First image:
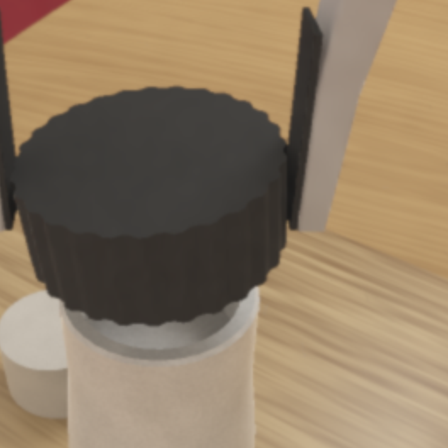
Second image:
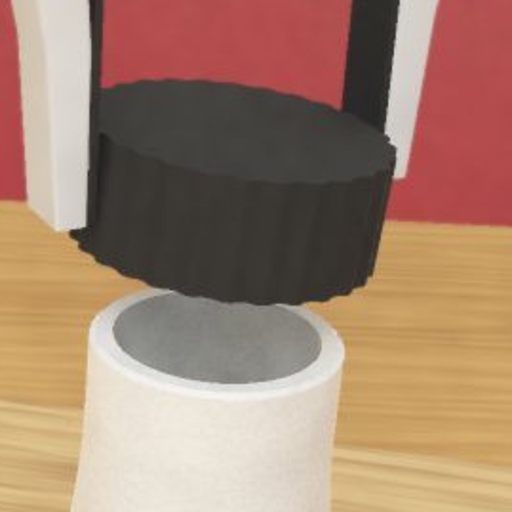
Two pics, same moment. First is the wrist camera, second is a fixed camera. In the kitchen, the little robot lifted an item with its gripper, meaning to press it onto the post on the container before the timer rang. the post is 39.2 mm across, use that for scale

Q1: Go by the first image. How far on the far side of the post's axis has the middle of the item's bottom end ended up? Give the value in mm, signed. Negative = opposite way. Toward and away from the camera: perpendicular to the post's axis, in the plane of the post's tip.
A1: -1.6

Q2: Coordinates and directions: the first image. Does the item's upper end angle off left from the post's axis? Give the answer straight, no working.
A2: yes

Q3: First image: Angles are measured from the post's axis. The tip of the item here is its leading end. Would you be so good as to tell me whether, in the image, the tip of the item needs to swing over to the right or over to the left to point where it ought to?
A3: It needs to swing 5° over to the left.
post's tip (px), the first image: [158, 288]
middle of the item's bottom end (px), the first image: [157, 234]
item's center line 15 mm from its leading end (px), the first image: [148, 165]
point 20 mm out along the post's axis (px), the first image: [157, 205]
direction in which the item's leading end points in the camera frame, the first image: [0.10, 0.75, 0.65]
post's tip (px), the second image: [217, 335]
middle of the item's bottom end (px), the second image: [220, 242]
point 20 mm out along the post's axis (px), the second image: [228, 213]
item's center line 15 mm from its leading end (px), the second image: [236, 147]
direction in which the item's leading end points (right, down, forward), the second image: [-0.12, 0.89, 0.45]
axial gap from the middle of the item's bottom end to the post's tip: 14.6 mm
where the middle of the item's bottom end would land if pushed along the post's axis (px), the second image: [212, 331]
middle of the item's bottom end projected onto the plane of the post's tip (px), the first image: [158, 294]
